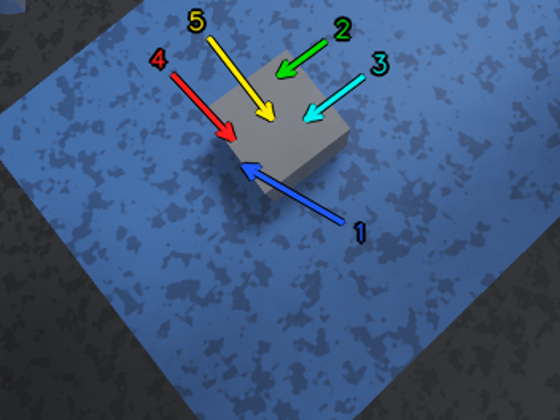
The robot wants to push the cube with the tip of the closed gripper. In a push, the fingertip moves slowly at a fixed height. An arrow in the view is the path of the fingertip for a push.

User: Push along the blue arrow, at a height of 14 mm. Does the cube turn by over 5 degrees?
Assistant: Yes
